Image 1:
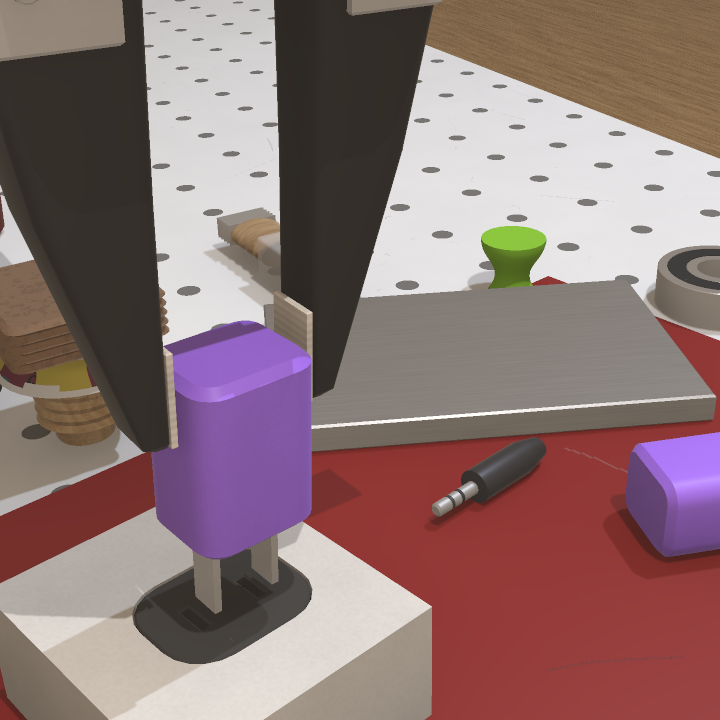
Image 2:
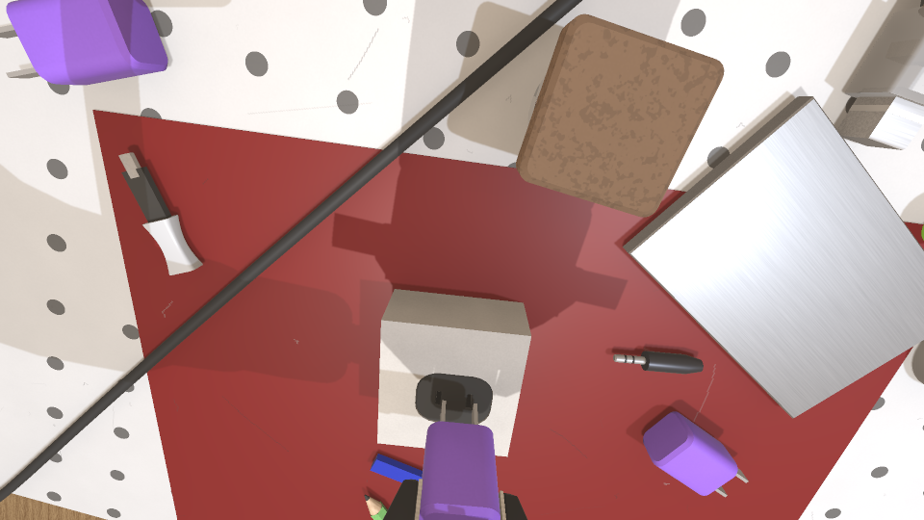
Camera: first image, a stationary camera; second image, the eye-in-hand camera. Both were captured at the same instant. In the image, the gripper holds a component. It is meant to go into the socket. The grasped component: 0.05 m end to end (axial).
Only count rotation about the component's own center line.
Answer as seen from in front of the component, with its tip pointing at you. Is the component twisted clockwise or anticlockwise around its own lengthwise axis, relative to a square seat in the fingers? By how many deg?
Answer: Clockwise, 5°

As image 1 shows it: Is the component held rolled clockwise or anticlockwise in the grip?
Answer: Anticlockwise

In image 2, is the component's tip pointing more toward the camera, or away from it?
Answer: Away

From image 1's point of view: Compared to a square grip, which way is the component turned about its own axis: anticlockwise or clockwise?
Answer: Anticlockwise

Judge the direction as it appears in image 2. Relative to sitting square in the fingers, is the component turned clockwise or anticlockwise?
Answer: Anticlockwise
